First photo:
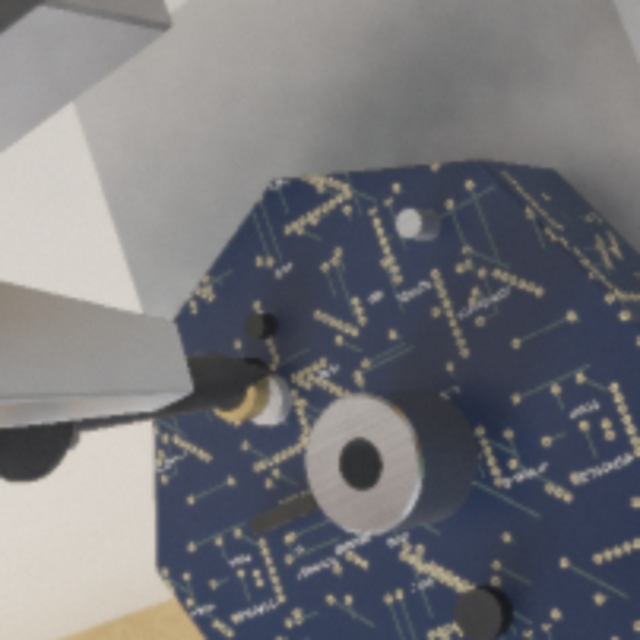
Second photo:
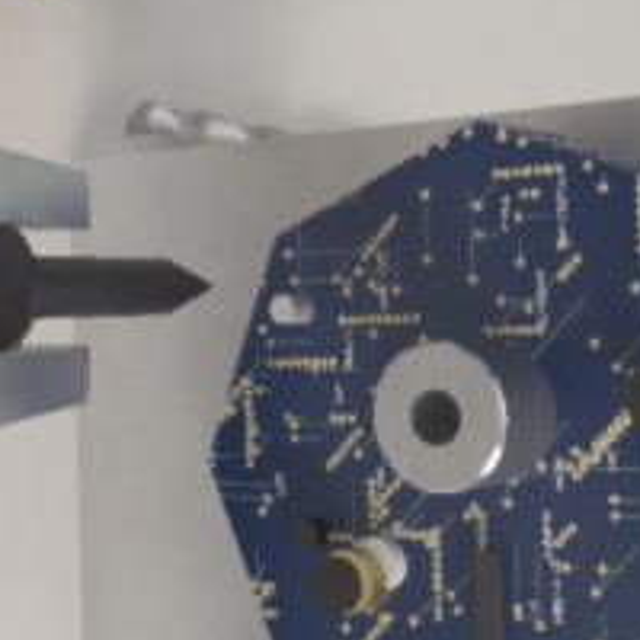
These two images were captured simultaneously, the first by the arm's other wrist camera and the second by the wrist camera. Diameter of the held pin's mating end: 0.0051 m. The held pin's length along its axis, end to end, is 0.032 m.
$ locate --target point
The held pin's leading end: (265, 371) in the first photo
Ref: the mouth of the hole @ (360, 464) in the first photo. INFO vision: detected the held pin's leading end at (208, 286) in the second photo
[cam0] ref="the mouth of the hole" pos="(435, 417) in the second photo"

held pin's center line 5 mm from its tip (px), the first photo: (231, 377)
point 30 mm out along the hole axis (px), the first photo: (182, 487)
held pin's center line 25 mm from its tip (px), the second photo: (36, 287)
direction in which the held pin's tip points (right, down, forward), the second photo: [0.56, 0.00, 0.83]
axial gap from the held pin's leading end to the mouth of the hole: 30.0 mm
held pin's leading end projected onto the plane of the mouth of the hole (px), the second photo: (378, 287)
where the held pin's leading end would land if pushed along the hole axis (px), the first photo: (438, 363)
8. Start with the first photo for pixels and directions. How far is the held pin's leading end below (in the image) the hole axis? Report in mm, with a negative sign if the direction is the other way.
-10.2
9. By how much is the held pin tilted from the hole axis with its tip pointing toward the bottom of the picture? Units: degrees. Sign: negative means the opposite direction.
-4
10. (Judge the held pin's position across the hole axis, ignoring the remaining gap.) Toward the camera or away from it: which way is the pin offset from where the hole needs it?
Toward
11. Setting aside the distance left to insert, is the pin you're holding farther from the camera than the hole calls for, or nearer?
Nearer
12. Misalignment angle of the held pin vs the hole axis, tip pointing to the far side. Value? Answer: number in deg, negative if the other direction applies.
1
